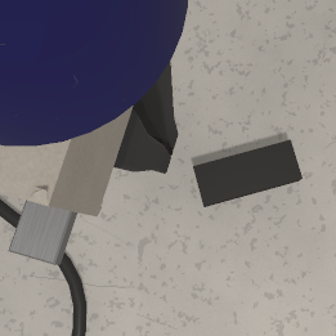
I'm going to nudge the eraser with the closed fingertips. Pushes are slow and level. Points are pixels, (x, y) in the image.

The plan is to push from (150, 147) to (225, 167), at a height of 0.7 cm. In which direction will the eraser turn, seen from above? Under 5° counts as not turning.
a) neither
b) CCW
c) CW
b
